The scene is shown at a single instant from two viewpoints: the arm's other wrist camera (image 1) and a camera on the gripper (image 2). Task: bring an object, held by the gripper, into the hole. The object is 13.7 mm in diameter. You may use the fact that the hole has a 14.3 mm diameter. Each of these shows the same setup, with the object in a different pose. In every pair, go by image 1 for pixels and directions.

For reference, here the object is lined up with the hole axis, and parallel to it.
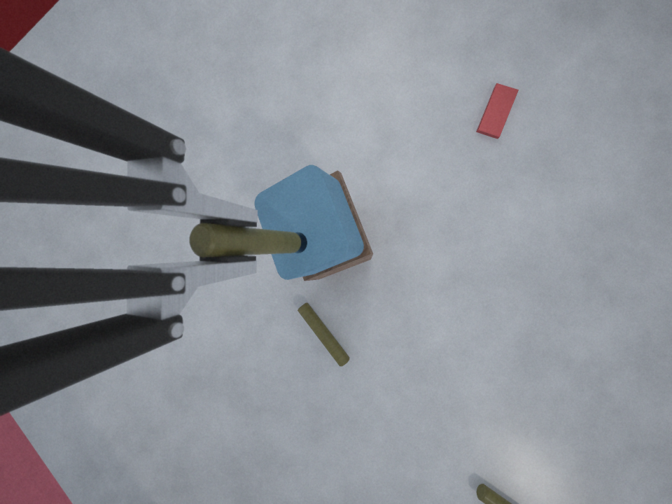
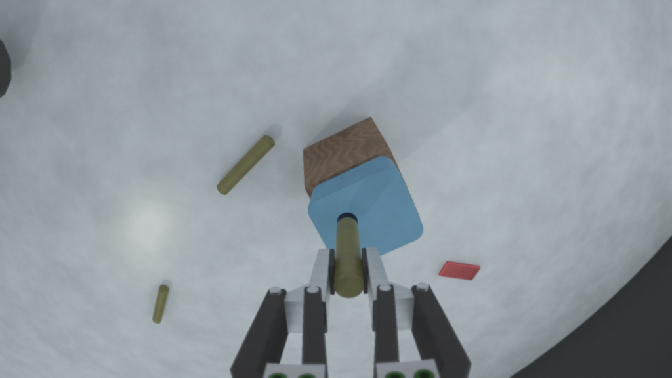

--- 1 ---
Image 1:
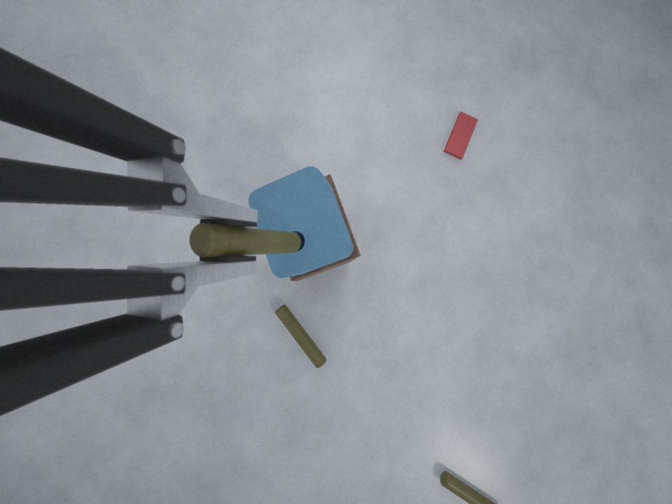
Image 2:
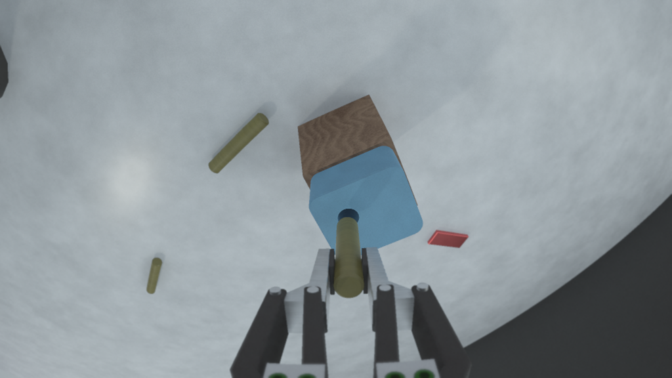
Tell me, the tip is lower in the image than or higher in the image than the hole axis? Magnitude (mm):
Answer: 1.0 mm lower
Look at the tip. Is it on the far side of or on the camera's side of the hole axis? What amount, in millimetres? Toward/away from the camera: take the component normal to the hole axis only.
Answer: 1.5 mm to the camera's side
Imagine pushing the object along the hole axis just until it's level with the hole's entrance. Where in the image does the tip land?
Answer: [296, 243]
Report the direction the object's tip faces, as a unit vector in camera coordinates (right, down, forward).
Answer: [0.35, -0.02, 0.94]

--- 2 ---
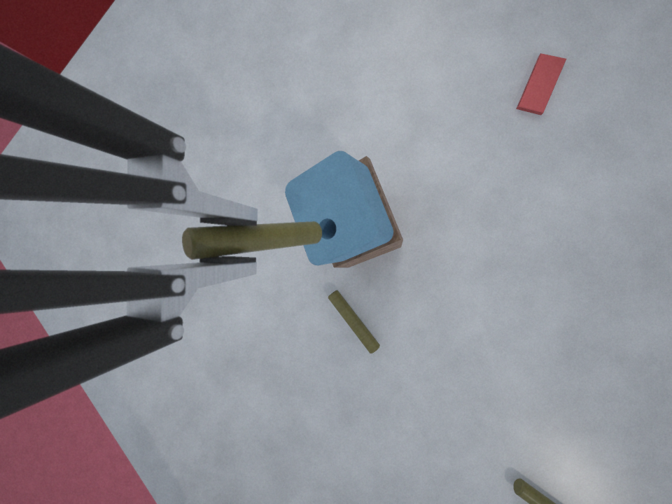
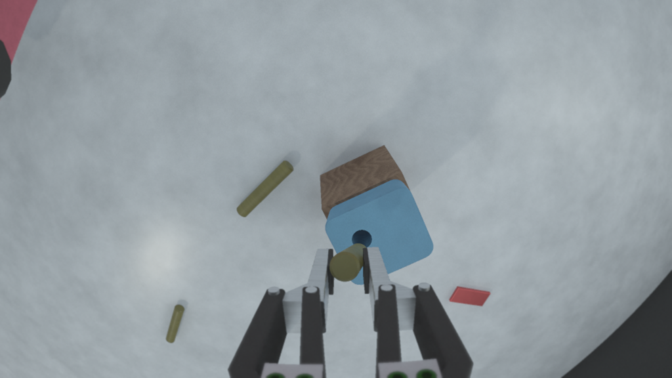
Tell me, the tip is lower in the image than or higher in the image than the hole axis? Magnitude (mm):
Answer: 2.6 mm lower
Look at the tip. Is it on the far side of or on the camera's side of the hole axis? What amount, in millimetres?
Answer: 3.3 mm to the camera's side
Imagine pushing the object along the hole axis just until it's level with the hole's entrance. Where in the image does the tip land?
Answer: [331, 232]
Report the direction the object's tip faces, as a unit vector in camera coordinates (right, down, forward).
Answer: [0.68, -0.12, 0.73]
